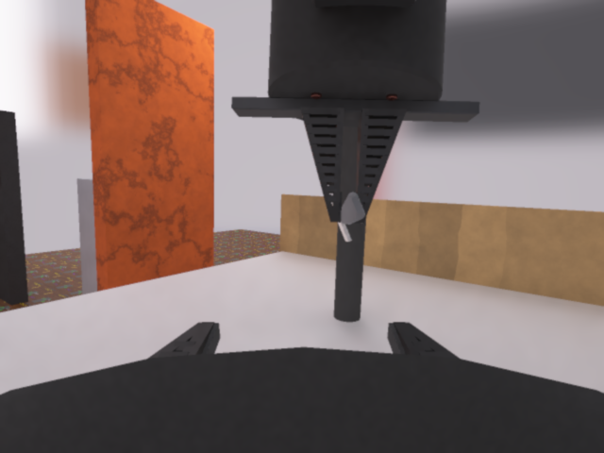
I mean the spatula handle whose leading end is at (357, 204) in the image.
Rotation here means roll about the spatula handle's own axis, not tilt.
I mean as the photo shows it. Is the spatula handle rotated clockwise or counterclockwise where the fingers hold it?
Counterclockwise
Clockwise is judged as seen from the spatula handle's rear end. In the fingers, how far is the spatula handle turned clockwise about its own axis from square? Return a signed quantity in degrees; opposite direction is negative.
24.8
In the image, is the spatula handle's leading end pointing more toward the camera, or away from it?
Toward
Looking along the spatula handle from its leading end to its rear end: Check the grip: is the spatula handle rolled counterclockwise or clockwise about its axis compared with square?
Counterclockwise
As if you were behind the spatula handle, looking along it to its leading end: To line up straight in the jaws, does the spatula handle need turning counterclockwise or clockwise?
Counterclockwise
